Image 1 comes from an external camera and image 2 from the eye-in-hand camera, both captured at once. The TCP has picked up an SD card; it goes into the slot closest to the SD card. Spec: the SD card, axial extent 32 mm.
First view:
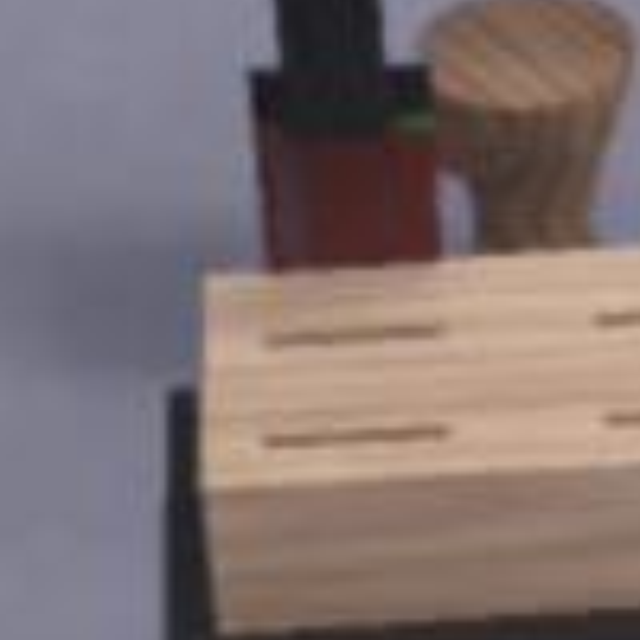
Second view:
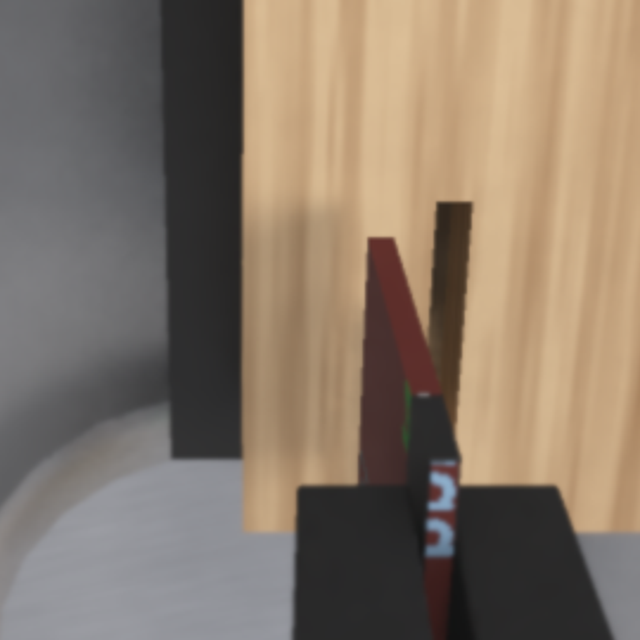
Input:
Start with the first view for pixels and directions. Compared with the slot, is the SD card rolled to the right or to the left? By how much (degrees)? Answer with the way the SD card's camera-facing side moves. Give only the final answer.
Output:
0°
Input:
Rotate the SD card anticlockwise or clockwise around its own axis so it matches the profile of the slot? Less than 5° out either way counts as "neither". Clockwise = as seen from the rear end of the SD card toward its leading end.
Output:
neither
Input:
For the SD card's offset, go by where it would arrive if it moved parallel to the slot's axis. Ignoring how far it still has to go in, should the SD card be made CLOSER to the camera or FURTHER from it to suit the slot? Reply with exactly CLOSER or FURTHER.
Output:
CLOSER
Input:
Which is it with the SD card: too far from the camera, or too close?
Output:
Too far from the camera, 6.5 mm.
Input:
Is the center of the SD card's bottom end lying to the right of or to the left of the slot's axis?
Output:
right
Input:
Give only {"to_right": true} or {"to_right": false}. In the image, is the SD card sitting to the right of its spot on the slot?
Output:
{"to_right": true}
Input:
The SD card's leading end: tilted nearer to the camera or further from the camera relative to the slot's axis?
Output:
further
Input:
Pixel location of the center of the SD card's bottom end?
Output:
(354, 265)
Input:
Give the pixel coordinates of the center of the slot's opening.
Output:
(354, 336)
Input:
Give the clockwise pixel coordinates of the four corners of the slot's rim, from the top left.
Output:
(262, 336), (445, 324), (446, 336), (262, 348)
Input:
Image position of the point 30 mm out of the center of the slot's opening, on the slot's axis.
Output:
(338, 144)
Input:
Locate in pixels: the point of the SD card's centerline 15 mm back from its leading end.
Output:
(347, 173)
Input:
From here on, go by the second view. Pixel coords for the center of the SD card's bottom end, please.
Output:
(374, 369)
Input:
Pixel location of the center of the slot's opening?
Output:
(445, 334)
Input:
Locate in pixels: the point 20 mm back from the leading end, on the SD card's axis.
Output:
(409, 509)
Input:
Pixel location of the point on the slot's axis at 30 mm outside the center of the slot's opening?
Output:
(490, 542)
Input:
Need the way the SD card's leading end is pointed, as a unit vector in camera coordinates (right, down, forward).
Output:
[-0.06, -0.49, 0.87]
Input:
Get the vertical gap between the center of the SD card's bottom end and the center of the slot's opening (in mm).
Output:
7.0
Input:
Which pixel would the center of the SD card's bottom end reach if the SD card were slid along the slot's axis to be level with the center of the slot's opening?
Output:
(368, 327)
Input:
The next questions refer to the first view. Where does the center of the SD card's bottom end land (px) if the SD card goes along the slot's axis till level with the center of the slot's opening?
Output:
(358, 308)
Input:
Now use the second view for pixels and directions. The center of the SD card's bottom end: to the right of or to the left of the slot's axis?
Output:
left
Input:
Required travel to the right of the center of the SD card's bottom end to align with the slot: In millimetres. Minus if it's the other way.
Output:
6.3
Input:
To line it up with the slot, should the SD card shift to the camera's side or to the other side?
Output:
the other side
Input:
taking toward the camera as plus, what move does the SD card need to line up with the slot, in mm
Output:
-1.9 mm
